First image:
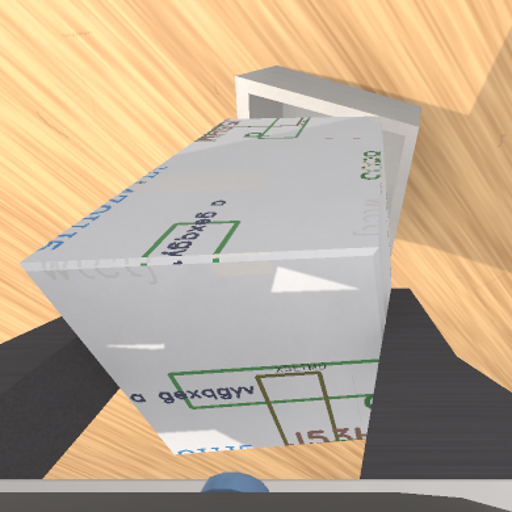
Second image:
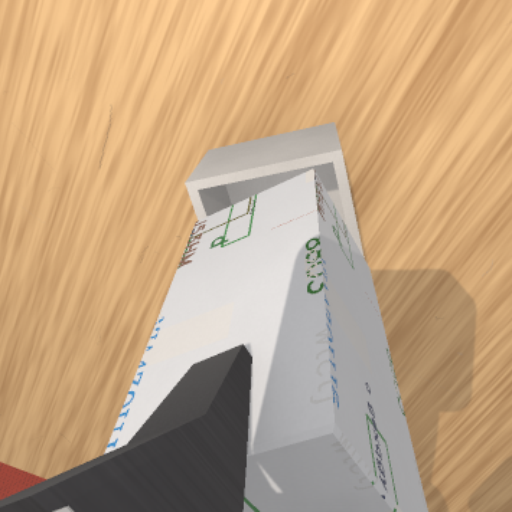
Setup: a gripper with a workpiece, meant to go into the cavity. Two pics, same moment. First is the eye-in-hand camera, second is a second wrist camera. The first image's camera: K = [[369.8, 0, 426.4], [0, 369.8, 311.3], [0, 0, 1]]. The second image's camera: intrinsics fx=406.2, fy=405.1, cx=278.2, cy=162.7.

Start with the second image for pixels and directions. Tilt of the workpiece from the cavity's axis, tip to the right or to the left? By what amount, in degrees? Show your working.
Tip at (284, 244)
50 mm back along its center line: (279, 358)
If it were straight, that would be at (274, 344)
The difference has a component of 6.4 px to the right
At about 3.76 px/mm, that's 6.4 / 3.76 = 1.7 mm
Its rear end leans asin(1.7 / 50) = 2° that way, so its tip points to the left
Final answer: left, 2 deg

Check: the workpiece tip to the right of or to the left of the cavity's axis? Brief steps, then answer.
Tip at (284, 244), cavity at (280, 236)
Gap along the axis ≈ 6.7 mm
Pushed straight in, it lands at (285, 235)
Its miss has a component of 4.8 px to the right
Scale that way ≈ 2.53 px/mm
Offset = 4.8 / 2.53 = 1.9 mm
Final answer: right

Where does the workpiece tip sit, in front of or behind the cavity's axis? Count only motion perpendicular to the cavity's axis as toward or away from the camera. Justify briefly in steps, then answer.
The second image: tip at (284, 244), cavity at (280, 236)
The first image: tip at (319, 191), cavity at (323, 190)
Let g be the gap along the axis, d the offset away from the second image's camera, and s the offset to the right in the second image
s ≈ 1.9 mm
In the second image it looks 2.7 mm out along the axis: 0.51 g + 0.86 d - 0.01 s = 2.7
In the first image it looks -1.0 mm across the axis (right is positive): 0.99 d - 0.11 s = -1.0
Solving: g = 6.7 mm, d = -0.8 mm
Final answer: in front

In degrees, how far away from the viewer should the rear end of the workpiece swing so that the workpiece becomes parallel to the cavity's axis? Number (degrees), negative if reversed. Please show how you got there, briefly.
If it were straight, the workpiece would be seen about 32° from end-on
It's seen about 37° from end-on
Its rear end leans 37 - 32 = 5° away from the viewer, so its tip points toward the viewer
Final answer: -5

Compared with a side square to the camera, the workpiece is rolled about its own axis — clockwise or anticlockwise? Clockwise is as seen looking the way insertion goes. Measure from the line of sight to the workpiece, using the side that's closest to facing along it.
anticlockwise

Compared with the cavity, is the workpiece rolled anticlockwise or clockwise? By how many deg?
anticlockwise, 14 deg
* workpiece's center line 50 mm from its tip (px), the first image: (293, 264)
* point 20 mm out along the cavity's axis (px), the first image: (309, 211)
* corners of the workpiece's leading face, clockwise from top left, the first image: (230, 121), (378, 118), (388, 245), (270, 250)
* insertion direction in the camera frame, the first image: [0.01, -0.61, 0.79]
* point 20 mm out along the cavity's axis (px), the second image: (277, 265)
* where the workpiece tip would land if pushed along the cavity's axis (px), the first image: (323, 184)

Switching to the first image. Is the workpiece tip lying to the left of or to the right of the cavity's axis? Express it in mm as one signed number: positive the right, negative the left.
0.4
